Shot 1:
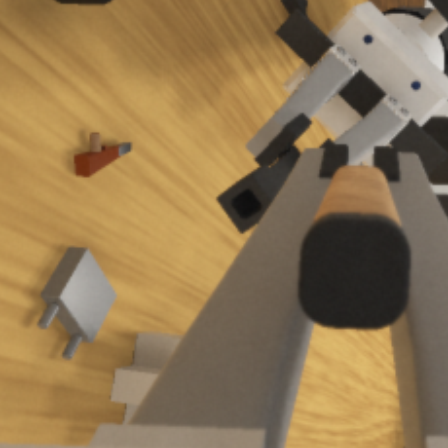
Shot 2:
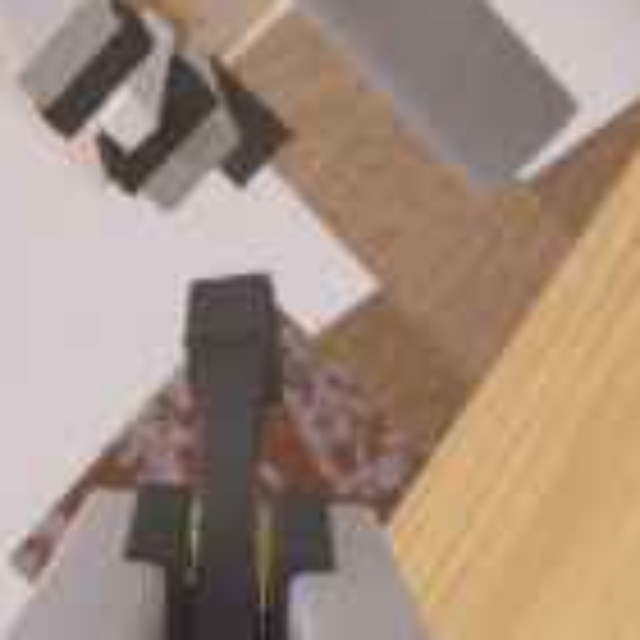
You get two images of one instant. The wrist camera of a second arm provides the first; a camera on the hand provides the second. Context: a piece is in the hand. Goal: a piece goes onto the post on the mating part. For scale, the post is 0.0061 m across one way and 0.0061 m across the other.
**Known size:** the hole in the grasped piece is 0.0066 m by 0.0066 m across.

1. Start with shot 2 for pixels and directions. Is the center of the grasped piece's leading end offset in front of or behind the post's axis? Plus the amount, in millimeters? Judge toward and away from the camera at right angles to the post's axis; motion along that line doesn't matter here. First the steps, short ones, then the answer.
Leading end at [236, 313], post at [128, 124]
Gap along the axis ≈ 3.2 mm
Pushed straight on, it lands at [236, 302]
Its miss has a component of 159.2 px away from the viewer
Scale that way ≈ 6.54 px/mm
Offset = 159.2 / 6.54 = 24.3 mm
Answer: behind, 24.3 mm

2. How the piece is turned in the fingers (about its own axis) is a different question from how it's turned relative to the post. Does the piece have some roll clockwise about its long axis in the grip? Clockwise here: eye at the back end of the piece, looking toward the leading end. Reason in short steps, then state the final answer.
Across its leading end, its midline runs from [195, 318] to [277, 307]
Square in the fingers, that would run from [194, 310] to [277, 315]
So it's rolled about 12° anticlockwise
Answer: no

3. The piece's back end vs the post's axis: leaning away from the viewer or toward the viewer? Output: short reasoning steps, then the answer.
If it were straight, the piece would be seen about 28° from end-on
It's seen about 23° from end-on
Its back end leans 28 - 23 = 5° toward the viewer, so its leading end points away from the viewer
Answer: toward

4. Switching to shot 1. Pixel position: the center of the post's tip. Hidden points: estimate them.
[359, 176]

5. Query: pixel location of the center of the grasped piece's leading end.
[246, 204]

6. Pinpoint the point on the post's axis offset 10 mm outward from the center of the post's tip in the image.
[360, 173]

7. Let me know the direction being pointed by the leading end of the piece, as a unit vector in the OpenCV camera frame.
[-0.02, 0.11, -0.99]

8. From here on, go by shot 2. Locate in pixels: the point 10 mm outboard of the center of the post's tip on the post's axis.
[121, 154]

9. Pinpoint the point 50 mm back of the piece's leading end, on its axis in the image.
[229, 482]

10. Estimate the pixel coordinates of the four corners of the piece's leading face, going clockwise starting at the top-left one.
[188, 280], [271, 269], [283, 345], [201, 356]

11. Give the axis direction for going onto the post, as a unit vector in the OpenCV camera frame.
[0.00, -0.55, 0.84]

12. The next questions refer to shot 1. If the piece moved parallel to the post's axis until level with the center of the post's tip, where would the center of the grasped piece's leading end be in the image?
[244, 206]

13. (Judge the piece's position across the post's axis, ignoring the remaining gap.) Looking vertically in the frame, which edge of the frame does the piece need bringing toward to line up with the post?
The top edge
